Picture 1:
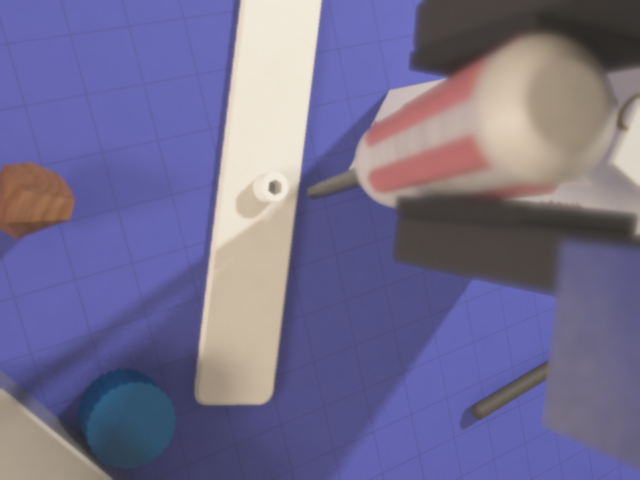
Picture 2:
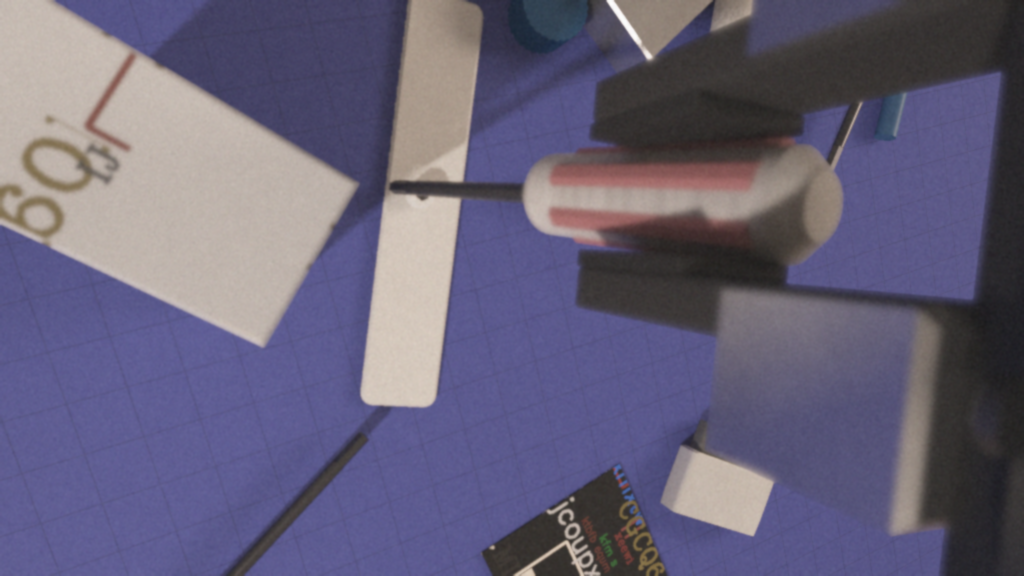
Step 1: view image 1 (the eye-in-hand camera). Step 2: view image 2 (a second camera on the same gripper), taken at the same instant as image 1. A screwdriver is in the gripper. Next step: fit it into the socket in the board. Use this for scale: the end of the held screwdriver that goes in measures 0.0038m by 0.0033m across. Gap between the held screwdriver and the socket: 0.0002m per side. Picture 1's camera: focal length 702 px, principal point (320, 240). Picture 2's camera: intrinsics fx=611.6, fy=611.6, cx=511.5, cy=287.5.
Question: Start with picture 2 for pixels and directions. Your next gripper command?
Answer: Swing the screwdriver's tail end 15° to the left and 5° toward the top of the picture, pivoting on its tip. Twist it 2° clockwise, as seen from its tail end. Shift the screwdriver 8.5 mm to the right and 1.3 mm toward the bottom of the picture. Then slide it straight in.
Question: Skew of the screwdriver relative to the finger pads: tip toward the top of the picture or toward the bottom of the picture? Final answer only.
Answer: Up
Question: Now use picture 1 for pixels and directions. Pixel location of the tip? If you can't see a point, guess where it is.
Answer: (313, 192)
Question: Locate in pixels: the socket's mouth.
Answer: (275, 187)
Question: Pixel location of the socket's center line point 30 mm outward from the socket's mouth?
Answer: (331, 189)
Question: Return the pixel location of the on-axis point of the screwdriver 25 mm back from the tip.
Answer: (336, 184)
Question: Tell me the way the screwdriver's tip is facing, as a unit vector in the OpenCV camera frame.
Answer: [-0.20, 0.00, 0.98]
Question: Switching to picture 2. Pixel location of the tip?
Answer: (394, 187)
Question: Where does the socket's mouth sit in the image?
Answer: (422, 193)
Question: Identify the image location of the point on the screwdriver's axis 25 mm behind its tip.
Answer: (439, 189)
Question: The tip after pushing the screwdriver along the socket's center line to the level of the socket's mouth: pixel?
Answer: (392, 188)
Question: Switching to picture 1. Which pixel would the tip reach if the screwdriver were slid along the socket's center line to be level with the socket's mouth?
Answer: (305, 192)
